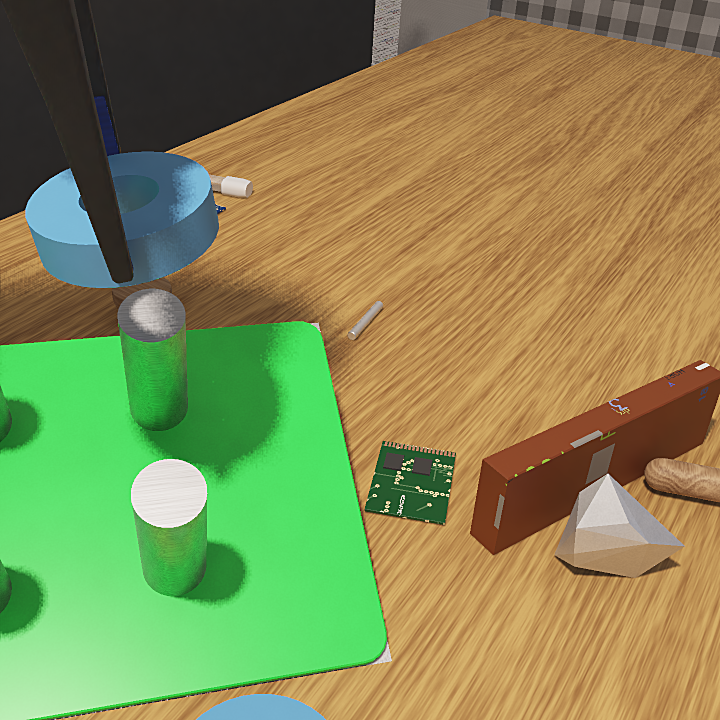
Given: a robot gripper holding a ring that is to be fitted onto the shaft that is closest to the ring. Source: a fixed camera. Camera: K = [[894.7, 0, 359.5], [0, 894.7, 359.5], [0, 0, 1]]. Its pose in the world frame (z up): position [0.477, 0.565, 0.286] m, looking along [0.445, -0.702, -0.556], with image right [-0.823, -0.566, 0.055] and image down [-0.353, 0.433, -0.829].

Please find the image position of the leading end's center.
(130, 236)
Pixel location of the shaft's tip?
(151, 315)
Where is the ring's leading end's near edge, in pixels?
(129, 286)
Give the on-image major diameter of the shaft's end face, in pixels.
68 px
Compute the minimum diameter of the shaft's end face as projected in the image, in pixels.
53 px
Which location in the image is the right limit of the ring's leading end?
(218, 221)
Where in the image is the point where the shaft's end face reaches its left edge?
(117, 317)
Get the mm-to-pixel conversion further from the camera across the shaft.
2.2
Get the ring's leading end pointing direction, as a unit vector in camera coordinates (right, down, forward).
[0.07, 0.76, 0.64]
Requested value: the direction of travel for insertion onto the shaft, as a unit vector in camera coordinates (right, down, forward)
[-0.14, 0.55, 0.83]
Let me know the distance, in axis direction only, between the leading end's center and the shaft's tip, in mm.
44.6 mm
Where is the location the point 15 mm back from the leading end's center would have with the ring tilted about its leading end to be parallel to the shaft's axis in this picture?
(127, 205)
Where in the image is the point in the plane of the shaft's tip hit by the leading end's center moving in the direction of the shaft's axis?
(138, 317)
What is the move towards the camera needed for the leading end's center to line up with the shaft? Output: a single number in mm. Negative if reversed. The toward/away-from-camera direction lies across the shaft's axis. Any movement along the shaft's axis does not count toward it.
-0.5
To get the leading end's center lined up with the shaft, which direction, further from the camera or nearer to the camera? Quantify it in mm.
Further, 0.5 mm
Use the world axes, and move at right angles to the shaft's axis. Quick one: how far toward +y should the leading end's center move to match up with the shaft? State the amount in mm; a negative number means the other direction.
-3.8
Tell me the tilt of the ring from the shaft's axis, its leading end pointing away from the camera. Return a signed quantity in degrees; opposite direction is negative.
-19
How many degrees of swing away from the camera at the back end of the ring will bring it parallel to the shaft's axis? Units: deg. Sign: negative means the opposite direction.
-19
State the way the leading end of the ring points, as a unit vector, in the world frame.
[-0.04, -0.16, -0.99]
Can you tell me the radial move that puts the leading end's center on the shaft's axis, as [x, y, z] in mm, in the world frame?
[-2.8, -3.8, 0.2]
